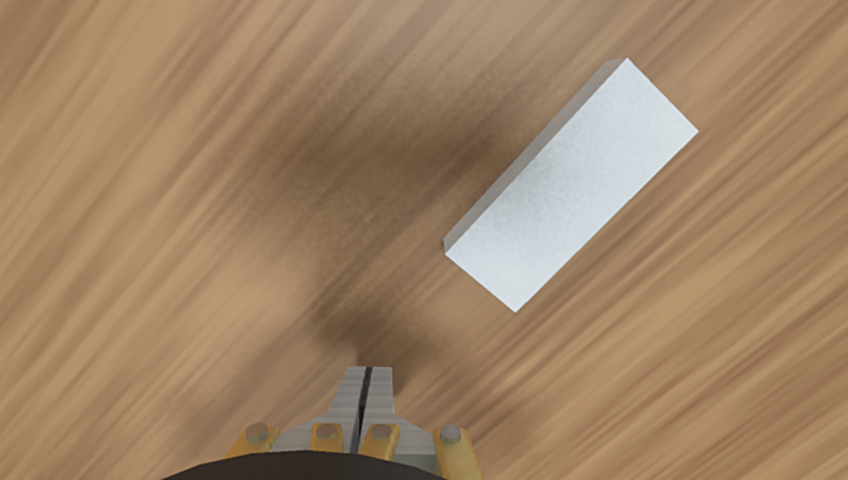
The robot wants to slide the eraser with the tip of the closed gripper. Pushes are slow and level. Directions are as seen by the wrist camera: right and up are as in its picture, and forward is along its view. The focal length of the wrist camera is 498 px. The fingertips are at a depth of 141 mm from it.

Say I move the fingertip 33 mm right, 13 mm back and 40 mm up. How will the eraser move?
It slides along with almost no turn.
